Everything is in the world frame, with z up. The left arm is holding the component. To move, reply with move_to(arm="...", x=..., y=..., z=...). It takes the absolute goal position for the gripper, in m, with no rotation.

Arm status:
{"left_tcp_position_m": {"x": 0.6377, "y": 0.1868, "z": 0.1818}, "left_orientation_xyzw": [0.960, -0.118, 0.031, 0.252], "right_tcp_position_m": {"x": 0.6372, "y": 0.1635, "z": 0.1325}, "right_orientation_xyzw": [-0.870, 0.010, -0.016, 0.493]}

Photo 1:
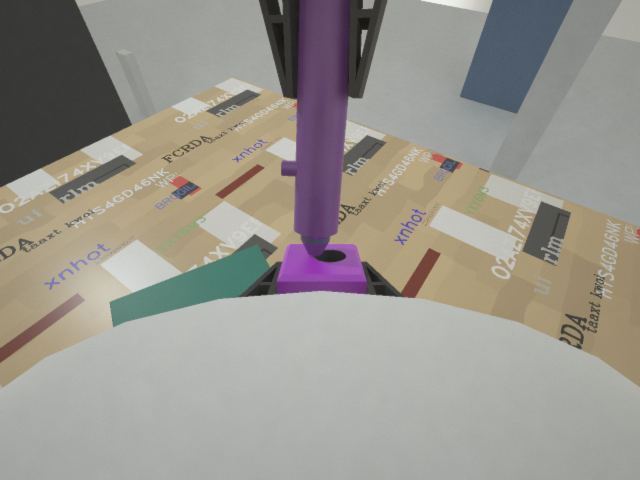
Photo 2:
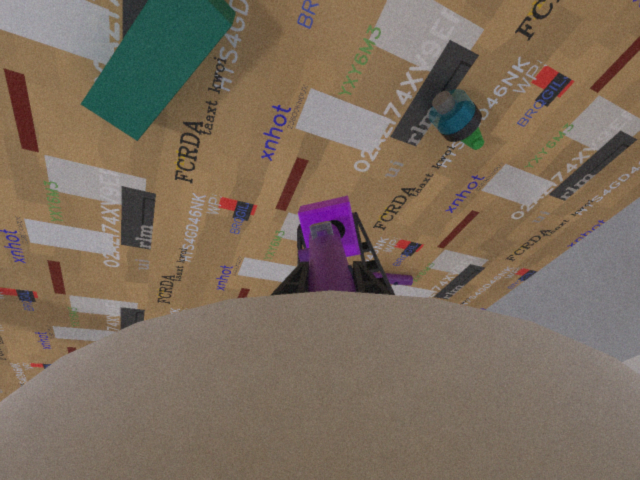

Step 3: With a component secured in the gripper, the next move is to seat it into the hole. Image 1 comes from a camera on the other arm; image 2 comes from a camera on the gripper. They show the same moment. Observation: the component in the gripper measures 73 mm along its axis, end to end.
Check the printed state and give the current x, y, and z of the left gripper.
{"x": 0.6377, "y": 0.1868, "z": 0.1818}

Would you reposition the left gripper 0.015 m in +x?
move_to(arm="left", x=0.6527, y=0.1868, z=0.1818)
